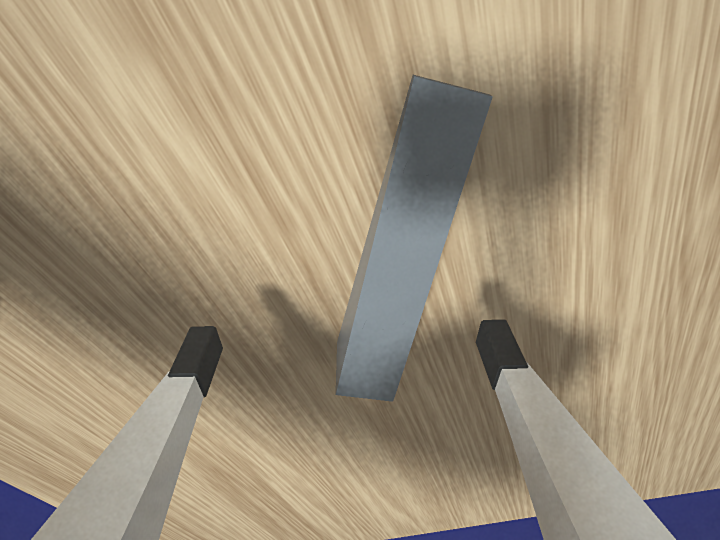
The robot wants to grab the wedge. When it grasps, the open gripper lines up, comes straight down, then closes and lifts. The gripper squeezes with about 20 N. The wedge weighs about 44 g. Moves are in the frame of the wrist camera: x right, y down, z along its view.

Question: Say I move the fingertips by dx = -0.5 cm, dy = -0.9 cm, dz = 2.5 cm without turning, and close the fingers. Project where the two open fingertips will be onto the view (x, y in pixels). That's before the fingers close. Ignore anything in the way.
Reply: [231, 301] and [444, 296]

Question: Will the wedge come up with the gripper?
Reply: Yes.

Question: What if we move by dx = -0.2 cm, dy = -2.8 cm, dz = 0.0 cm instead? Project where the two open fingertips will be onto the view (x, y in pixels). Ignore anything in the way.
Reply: [214, 250] and [472, 245]

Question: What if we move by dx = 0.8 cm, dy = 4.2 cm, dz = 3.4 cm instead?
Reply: [269, 423] and [470, 418]

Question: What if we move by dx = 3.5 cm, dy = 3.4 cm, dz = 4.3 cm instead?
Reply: [336, 398] and [525, 393]

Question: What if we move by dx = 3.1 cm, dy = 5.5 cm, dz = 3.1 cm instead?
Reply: [326, 460] and [531, 454]

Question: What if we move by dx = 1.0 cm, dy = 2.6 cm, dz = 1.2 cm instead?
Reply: [261, 405] and [495, 399]
